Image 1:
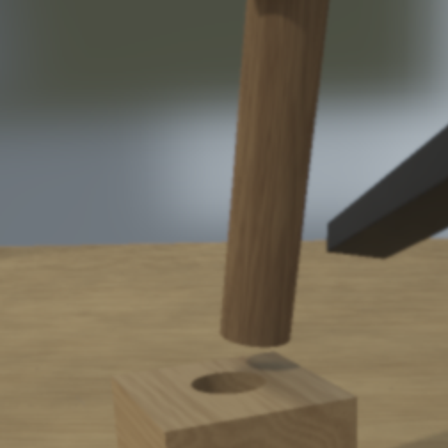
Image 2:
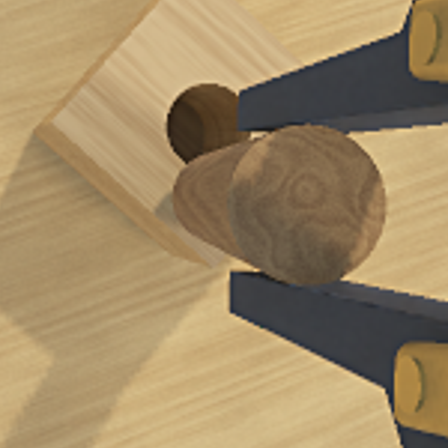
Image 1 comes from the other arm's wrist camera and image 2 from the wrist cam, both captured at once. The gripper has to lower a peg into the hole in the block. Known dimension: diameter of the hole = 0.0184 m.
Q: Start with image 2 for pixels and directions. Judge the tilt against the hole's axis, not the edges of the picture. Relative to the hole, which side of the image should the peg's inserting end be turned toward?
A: Left

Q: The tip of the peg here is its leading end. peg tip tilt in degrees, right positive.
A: 9

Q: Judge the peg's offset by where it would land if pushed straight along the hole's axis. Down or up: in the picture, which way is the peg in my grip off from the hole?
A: down

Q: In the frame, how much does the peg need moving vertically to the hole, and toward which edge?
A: 15 mm, toward the top edge
